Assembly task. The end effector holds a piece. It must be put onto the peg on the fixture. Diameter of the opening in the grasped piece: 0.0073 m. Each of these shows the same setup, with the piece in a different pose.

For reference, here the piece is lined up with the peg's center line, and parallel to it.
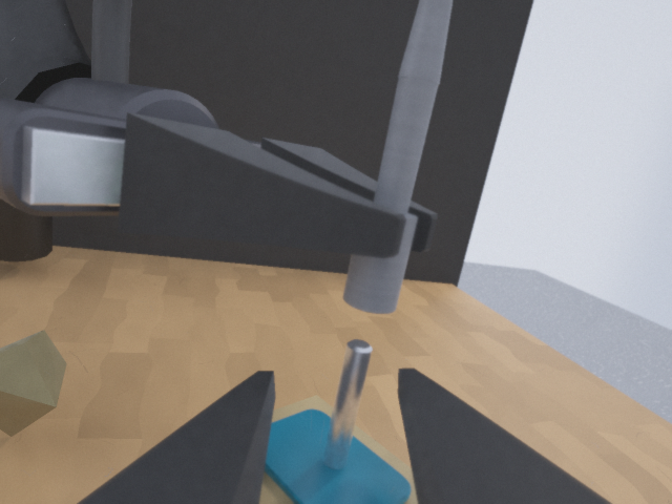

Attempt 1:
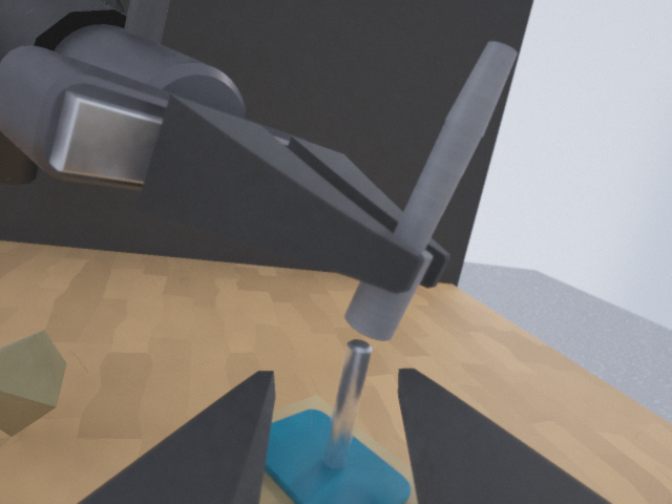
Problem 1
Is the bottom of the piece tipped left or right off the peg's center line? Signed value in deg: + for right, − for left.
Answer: -12
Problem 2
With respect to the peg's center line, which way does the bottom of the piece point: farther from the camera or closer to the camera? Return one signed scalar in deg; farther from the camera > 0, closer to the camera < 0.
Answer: 1
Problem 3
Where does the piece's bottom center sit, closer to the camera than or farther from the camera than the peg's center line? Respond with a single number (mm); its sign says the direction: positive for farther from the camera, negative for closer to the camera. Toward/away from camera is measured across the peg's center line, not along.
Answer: 2.2
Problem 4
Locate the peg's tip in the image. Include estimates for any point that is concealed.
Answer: (360, 343)
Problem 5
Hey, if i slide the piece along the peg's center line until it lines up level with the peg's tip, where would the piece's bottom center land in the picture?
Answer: (364, 341)

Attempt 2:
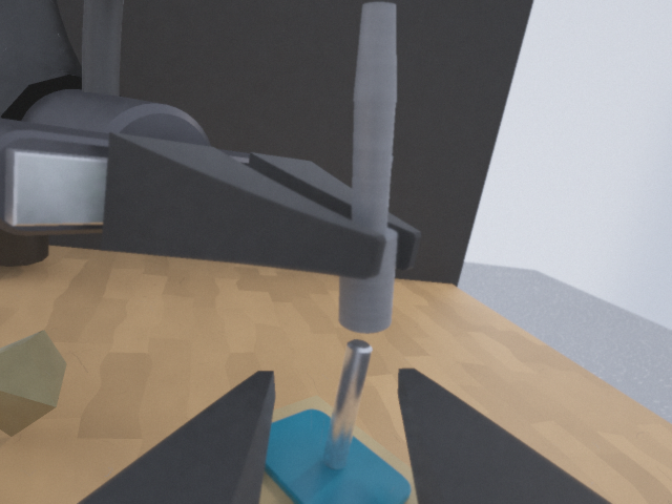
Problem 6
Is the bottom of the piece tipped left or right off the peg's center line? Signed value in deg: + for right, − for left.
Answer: 9
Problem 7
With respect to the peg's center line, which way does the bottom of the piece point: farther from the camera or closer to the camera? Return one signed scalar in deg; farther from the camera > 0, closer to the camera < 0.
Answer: 8
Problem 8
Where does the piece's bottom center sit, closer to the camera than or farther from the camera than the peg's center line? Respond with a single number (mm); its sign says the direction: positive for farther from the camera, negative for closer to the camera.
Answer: 1.6
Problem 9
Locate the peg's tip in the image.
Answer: (360, 343)
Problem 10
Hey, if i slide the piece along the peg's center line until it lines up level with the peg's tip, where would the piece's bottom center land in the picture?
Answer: (360, 341)

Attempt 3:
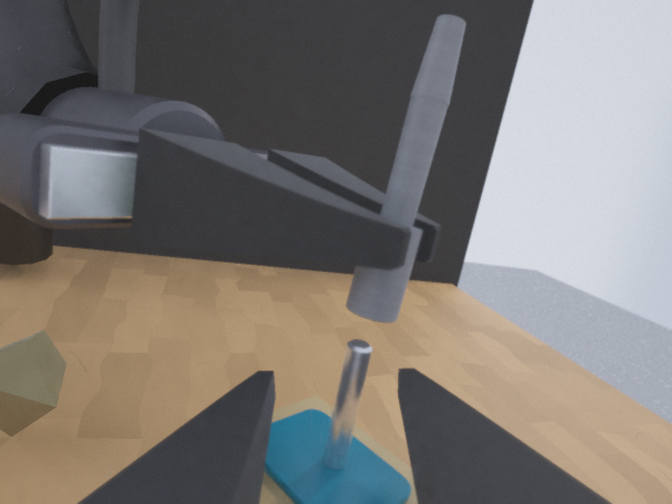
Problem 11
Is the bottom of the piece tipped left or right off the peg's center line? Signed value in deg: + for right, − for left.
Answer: -3
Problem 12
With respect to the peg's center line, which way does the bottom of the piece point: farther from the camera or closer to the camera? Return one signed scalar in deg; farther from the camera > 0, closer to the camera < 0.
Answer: -4
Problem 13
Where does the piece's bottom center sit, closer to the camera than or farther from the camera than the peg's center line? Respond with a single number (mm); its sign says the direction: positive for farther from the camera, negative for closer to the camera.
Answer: 1.7
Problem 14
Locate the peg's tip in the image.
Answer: (360, 343)
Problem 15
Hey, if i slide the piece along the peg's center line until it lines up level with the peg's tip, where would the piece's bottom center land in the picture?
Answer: (364, 342)
